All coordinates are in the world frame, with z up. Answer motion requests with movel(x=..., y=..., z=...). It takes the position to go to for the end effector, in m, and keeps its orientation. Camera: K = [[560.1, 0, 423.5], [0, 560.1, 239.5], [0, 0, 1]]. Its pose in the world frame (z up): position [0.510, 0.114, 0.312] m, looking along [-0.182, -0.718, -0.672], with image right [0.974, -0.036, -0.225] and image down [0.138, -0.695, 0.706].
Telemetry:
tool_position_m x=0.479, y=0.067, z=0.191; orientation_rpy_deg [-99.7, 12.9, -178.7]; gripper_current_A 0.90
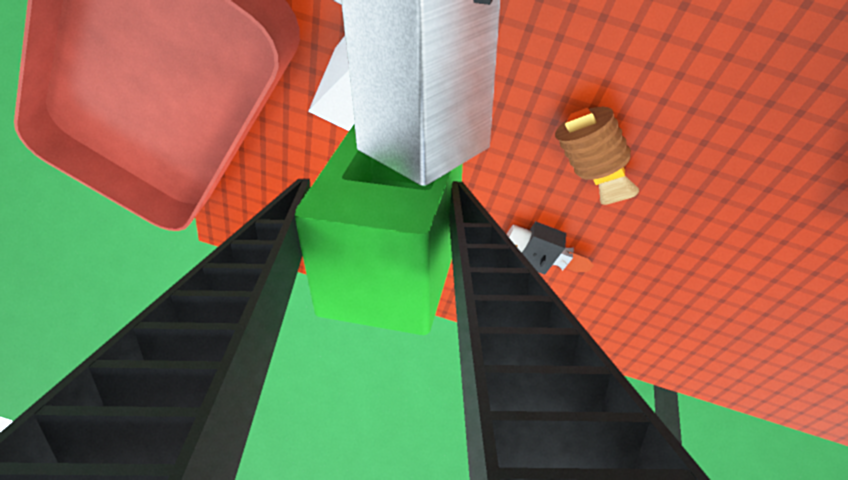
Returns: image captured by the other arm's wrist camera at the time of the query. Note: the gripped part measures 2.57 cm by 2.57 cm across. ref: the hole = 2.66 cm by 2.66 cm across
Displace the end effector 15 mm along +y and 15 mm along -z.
movel(x=0.479, y=0.082, z=0.176)
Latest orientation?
[-99.7, 12.9, -178.7]
